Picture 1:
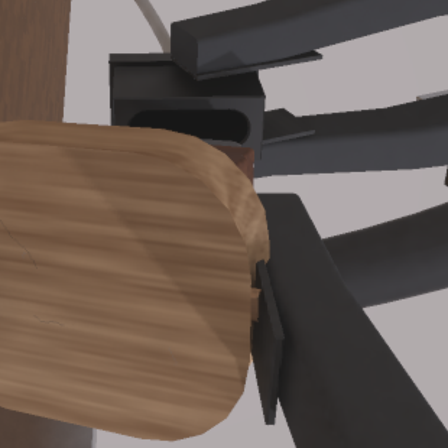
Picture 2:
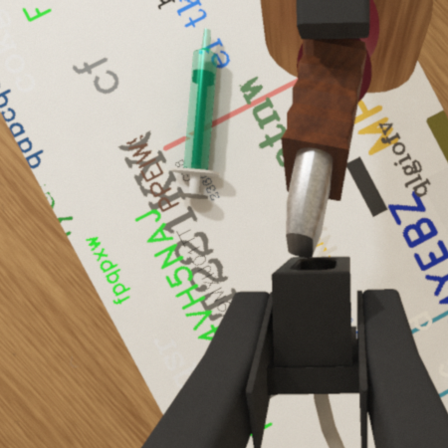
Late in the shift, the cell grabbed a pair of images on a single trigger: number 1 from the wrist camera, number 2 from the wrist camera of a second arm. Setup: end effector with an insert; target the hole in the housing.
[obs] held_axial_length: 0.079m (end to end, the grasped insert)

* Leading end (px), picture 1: [202, 152]
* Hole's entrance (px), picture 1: [188, 130]
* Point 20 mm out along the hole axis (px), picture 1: [194, 168]
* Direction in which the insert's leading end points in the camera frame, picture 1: [0.36, -0.27, 0.89]
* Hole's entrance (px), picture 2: [316, 263]
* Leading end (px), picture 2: [299, 246]
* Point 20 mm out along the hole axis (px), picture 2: [314, 185]
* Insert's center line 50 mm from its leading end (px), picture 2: [333, 77]
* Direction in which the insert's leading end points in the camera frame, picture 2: [-0.16, 0.95, -0.27]
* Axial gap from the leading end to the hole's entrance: 4.7 mm
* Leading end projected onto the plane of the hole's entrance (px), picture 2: [300, 264]
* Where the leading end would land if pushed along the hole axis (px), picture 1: [201, 143]

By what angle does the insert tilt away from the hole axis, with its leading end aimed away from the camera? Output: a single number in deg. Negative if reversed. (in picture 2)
-20

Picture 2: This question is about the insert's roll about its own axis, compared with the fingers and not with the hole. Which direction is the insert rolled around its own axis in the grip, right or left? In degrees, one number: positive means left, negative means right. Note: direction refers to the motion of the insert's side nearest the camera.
-1

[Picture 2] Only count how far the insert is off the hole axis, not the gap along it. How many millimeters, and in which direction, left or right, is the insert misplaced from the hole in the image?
4.1 mm, left

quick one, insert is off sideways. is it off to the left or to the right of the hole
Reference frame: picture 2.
to the left

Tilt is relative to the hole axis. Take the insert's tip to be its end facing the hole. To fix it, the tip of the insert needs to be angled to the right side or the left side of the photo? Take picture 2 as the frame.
It needs to be angled to the right side.

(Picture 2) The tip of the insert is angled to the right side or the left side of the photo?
It is angled to the left side.

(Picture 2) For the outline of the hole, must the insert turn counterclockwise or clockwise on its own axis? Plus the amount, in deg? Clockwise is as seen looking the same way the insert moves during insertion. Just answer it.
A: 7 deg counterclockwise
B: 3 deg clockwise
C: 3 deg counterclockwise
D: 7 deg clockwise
B

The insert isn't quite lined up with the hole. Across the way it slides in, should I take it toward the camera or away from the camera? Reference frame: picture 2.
away

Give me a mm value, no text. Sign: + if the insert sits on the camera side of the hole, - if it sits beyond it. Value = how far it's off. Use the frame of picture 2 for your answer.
3.0

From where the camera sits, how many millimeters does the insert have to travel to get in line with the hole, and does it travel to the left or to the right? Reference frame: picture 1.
2.6 mm, to the left

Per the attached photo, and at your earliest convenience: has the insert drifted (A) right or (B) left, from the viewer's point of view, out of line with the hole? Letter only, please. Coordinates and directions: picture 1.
A

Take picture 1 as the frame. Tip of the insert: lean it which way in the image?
Left

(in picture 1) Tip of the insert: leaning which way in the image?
Right
